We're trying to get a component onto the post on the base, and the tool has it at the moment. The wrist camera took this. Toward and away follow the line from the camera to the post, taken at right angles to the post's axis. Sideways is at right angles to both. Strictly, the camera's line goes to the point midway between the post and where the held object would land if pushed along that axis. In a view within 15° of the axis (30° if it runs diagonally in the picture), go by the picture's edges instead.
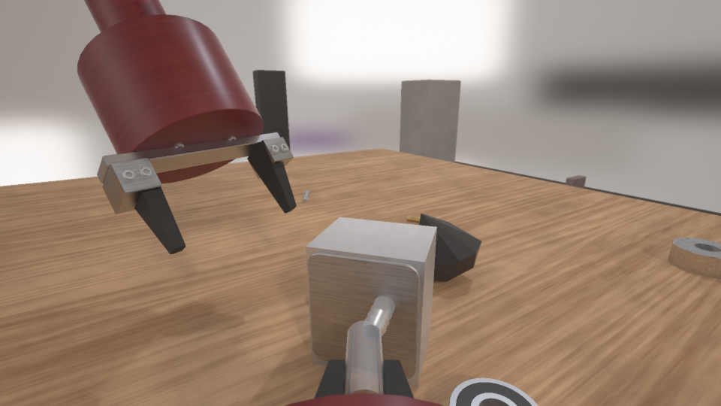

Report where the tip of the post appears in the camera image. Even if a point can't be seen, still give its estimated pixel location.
[371, 332]

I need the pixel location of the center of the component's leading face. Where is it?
[364, 334]

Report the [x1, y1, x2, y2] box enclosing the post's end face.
[362, 324, 381, 340]

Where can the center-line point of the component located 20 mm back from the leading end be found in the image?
[364, 368]

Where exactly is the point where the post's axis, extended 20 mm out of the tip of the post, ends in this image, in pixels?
[357, 364]

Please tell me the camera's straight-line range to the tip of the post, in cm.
16.2 cm

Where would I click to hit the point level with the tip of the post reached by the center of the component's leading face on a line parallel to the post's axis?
[365, 331]

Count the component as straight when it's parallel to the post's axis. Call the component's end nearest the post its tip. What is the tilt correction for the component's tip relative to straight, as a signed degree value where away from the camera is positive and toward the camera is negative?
-7.1°

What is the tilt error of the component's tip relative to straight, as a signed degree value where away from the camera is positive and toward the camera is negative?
+7.1°

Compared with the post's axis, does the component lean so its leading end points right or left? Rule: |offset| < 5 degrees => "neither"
left

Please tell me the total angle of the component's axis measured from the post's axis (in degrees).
17.4
